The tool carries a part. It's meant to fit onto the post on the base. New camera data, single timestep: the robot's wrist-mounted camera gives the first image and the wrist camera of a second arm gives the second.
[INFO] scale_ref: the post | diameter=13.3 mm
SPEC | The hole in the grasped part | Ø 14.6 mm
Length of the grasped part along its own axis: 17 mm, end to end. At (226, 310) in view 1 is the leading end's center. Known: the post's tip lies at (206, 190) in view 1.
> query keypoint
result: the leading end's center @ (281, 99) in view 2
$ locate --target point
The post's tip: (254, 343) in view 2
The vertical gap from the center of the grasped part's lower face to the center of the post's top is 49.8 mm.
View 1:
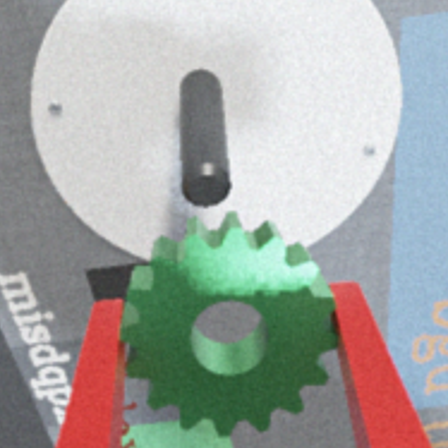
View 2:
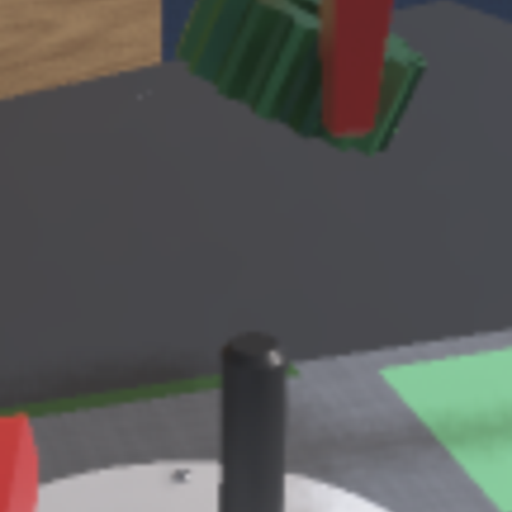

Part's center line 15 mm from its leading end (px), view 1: (229, 335)
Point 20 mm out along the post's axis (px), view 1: (209, 237)
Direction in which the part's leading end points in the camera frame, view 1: [-0.02, -0.35, 0.93]
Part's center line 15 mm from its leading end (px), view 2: (317, 21)
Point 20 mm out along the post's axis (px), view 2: (256, 248)
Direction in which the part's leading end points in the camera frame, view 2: [-0.43, 0.81, 0.39]
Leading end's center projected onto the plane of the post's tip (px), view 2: (274, 347)
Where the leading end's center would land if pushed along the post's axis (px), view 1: (216, 178)
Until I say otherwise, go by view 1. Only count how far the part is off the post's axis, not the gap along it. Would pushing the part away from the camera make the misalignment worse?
No
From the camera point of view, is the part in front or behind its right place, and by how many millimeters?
In front, 3.3 mm
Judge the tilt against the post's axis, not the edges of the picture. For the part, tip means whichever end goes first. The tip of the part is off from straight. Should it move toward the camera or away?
toward
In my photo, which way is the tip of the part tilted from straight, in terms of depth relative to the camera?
Away from the camera
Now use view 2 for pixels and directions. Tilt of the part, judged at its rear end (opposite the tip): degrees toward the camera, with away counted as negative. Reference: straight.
-7°
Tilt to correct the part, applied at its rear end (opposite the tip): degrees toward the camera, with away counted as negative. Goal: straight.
7°
